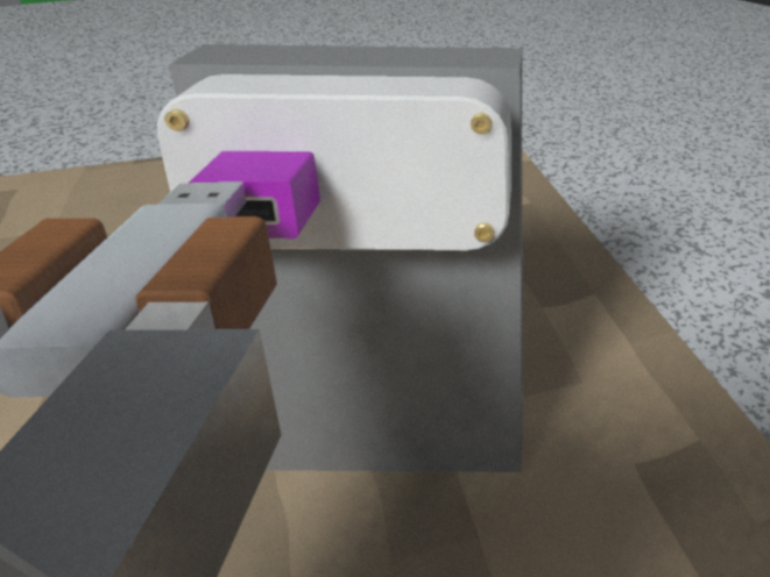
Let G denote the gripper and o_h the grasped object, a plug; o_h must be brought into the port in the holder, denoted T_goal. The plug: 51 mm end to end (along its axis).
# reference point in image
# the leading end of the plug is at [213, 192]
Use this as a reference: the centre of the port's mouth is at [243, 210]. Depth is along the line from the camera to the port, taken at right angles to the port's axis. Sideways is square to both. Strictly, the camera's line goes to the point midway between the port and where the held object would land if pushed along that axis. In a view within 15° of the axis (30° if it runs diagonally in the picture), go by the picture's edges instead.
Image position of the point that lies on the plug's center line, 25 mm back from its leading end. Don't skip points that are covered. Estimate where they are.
[149, 262]
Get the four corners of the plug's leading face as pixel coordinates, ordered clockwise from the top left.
[179, 182], [243, 181], [247, 202], [183, 203]
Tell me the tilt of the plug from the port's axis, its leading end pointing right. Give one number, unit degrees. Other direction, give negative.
-1
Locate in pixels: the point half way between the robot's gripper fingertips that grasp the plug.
[162, 253]
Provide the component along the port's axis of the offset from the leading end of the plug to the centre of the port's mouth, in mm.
1.8
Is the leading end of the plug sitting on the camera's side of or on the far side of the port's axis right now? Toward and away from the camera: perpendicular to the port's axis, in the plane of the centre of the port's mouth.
camera's side
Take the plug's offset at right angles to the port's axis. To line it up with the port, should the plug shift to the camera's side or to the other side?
the other side
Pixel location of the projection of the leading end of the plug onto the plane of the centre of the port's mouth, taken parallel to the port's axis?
[217, 188]
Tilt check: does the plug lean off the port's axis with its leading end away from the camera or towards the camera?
away
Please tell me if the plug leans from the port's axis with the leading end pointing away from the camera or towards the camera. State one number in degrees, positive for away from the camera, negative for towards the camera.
3
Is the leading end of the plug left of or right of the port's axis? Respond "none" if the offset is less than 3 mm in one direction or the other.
left
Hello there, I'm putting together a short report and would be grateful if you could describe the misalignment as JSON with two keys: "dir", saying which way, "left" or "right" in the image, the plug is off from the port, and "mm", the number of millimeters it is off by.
{"dir": "left", "mm": 6.4}
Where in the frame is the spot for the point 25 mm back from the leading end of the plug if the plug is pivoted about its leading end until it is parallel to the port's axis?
[143, 265]
